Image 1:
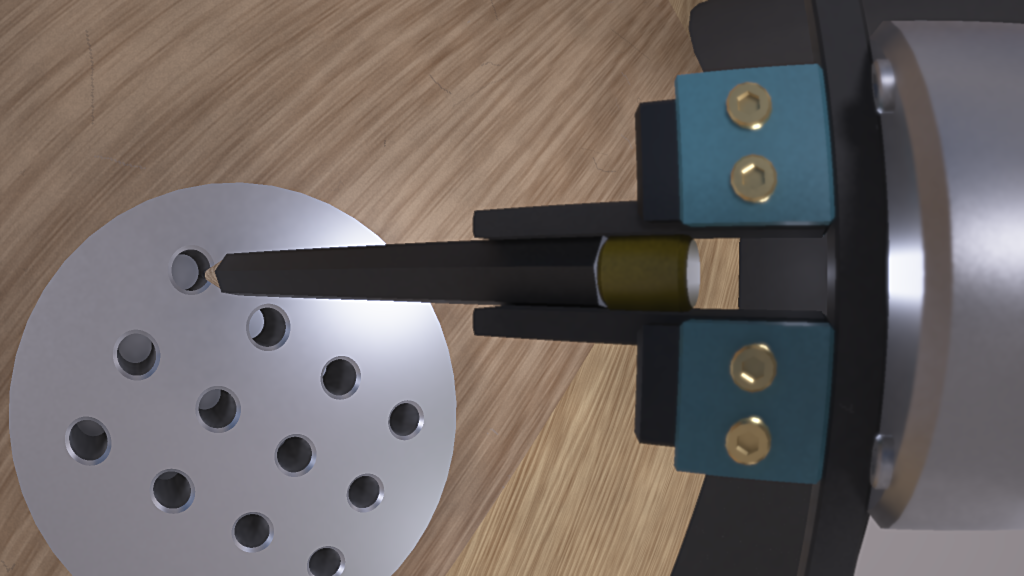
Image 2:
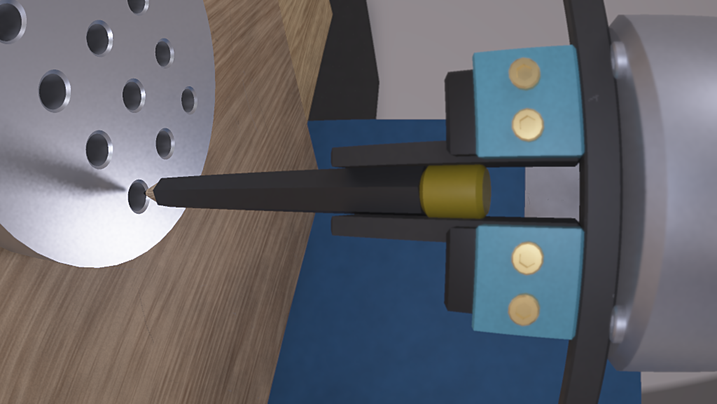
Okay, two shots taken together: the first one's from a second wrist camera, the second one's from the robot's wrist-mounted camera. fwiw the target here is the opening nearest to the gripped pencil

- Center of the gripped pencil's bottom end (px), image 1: [203, 275]
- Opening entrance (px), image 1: [191, 269]
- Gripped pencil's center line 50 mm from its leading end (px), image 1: [325, 273]
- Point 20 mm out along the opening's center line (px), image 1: [201, 267]
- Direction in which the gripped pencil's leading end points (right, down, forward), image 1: [-0.87, -0.01, 0.50]
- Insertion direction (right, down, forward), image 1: [-0.64, 0.00, 0.77]
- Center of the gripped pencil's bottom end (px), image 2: [144, 192]
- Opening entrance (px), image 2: [139, 196]
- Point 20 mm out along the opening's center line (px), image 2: [179, 197]
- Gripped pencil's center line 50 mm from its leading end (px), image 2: [230, 192]
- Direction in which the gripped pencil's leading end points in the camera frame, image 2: [-0.87, -0.01, 0.50]
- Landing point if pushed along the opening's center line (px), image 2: [134, 192]
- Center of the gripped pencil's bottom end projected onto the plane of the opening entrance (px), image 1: [200, 275]
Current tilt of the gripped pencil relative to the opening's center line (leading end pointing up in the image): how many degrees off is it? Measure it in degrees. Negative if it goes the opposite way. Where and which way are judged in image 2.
0
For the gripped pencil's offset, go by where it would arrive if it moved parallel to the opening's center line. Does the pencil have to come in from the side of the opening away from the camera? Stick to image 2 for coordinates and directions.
No
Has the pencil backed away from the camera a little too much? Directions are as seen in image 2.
No
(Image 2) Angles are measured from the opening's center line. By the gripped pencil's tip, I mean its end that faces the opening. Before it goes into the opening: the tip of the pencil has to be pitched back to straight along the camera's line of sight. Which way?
Toward the lens
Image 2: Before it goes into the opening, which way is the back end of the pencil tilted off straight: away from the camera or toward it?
The back end is tilted 20° toward the camera.
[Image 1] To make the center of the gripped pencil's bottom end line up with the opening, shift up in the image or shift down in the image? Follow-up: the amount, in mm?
Up, 1.4 mm
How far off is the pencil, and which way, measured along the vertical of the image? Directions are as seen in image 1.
1.4 mm toward the bottom
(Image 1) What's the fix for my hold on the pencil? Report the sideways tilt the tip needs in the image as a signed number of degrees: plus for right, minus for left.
20°
